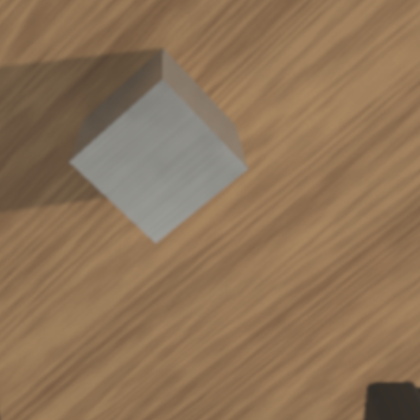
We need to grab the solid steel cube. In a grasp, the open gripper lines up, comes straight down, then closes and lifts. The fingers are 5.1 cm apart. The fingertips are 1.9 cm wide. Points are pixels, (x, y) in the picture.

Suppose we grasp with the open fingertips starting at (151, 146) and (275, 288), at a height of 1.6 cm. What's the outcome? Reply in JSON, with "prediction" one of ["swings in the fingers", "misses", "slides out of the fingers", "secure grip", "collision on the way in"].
{"prediction": "collision on the way in"}
